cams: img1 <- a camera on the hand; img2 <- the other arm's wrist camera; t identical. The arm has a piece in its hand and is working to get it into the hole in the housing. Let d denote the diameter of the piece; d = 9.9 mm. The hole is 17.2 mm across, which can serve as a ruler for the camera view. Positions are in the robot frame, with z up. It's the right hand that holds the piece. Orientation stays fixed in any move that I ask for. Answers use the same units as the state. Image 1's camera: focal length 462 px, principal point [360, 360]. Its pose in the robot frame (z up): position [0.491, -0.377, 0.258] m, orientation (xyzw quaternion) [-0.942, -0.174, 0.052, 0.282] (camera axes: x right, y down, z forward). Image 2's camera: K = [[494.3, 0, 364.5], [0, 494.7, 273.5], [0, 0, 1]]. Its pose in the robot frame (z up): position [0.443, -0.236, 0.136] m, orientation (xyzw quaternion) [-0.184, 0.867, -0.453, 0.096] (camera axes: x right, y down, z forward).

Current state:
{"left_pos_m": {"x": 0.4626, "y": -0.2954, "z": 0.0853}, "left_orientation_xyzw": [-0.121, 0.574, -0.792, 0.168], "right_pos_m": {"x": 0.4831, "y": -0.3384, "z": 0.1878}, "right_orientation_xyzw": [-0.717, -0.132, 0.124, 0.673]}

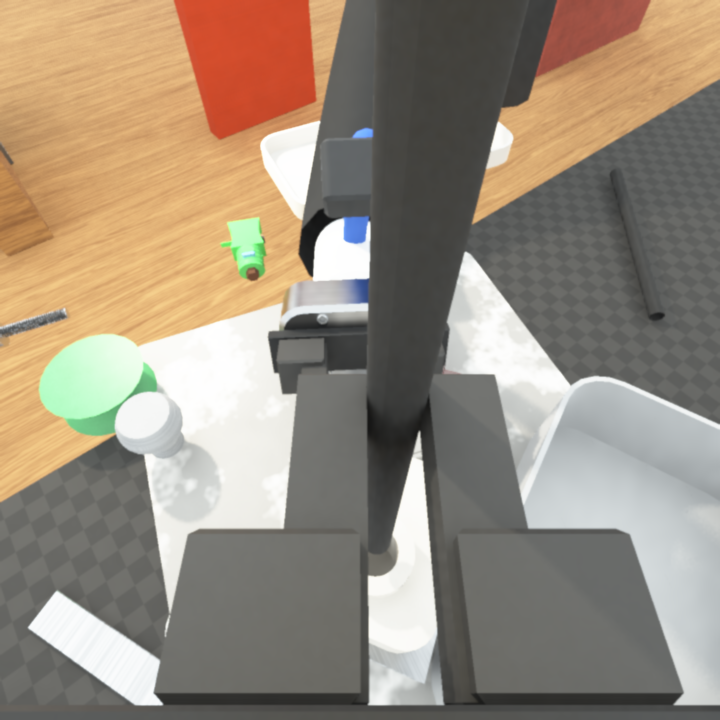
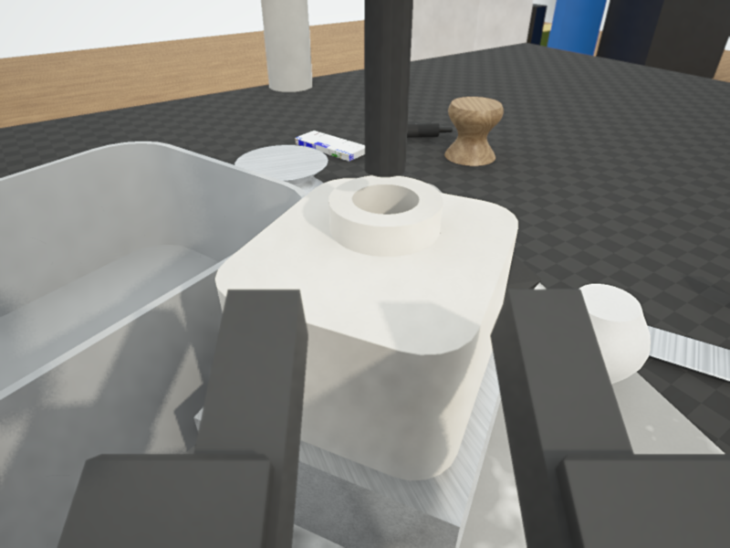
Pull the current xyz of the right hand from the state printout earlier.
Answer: {"x": 0.4831, "y": -0.3384, "z": 0.1878}
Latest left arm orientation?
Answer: [-0.121, 0.574, -0.792, 0.168]
